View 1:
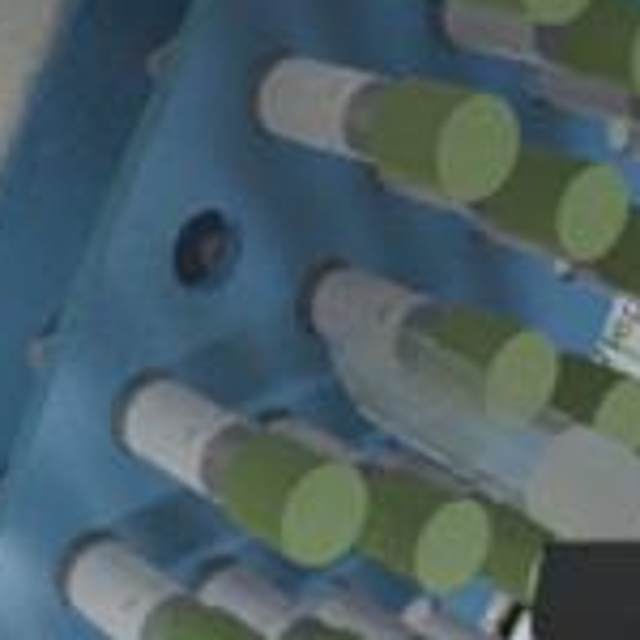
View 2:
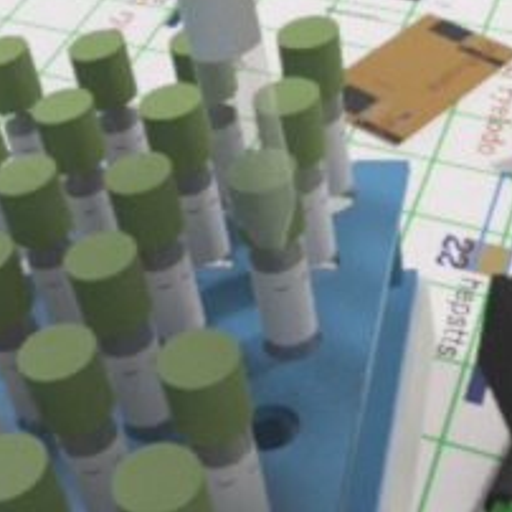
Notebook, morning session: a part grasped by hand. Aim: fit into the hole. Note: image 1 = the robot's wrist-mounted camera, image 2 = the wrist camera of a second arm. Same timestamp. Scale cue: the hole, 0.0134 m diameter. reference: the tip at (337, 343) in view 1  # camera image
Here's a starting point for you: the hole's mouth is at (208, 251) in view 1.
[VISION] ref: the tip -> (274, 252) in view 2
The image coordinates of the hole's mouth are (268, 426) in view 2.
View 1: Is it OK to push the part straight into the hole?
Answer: No. Swing the part's back end 4 degrees toward the top of the picture and 4 degrees toward the viewer, pivoting on its tip. Shift the part 5 mm toward the top of the picture and 7 mm away from the viewer. Then push it straight in.
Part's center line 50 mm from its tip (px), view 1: (611, 502)
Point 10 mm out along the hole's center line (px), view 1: (243, 265)
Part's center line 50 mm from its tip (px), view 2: (216, 2)
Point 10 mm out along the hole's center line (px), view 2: (262, 395)
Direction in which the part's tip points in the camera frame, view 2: [0.26, 0.76, 0.60]
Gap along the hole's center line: 45 mm
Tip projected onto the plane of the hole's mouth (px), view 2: (303, 412)
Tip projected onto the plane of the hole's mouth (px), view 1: (164, 266)
